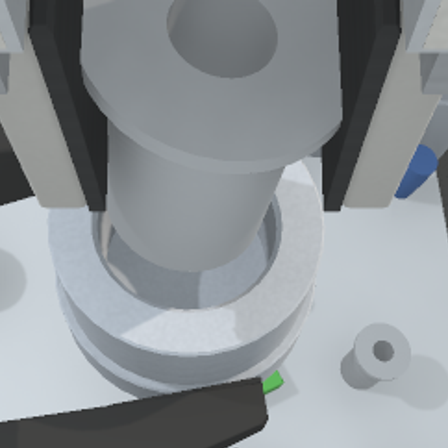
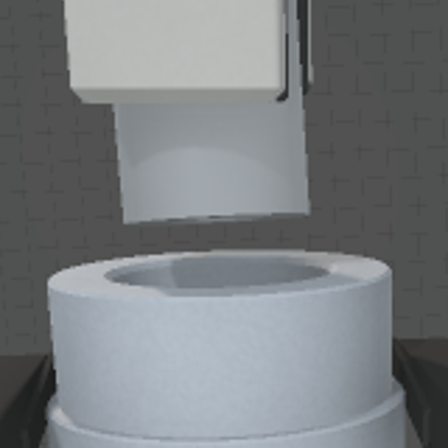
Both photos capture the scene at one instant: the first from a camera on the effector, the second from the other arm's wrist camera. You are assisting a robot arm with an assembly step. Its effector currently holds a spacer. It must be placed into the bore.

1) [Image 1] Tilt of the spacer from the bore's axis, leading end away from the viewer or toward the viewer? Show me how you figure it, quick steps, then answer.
Leading end at (185, 199)
20 mm back along its center line: (207, 97)
If it were straight, that would be at (186, 102)
The difference has a component of 7.4 px away from the viewer
At about 7.96 px/mm, that's 7.4 / 7.96 = 0.9 mm
Its rear end leans asin(0.9 / 20) = 3° that way, so its leading end points toward the viewer
=> Toward
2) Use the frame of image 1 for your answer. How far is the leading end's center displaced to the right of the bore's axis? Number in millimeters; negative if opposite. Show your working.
Leading end at (185, 199), bore at (187, 222)
Gap along the axis ≈ 6.0 mm
Pushed straight in, it lands at (185, 221)
Its miss has a component of 2.3 px to the left
Scale that way ≈ 6.83 px/mm
Offset = 2.3 / 6.83 = 0.3 mm
=> -0.3
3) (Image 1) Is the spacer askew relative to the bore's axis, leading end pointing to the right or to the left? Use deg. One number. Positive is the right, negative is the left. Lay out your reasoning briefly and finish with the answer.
Leading end at (185, 199)
20 mm back along its center line: (207, 97)
If it were straight, that would be at (186, 102)
The difference has a component of 21.5 px to the right
At about 9.01 px/mm, that's 21.5 / 9.01 = 2.4 mm
Its rear end leans asin(2.4 / 20) = 7° that way, so its leading end points to the left
=> -7
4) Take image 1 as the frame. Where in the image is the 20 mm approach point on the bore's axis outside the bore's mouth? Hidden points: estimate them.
(188, 138)
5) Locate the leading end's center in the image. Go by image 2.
(217, 219)
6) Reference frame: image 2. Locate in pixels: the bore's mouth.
(222, 270)
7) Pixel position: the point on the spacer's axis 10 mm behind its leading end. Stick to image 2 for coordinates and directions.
(211, 133)
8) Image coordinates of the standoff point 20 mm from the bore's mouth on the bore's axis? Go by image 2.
(213, 96)
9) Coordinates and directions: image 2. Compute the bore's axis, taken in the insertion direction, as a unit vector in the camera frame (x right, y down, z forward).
[0.02, 0.96, 0.27]
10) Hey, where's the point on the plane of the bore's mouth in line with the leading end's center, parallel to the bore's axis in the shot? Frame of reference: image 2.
(220, 270)
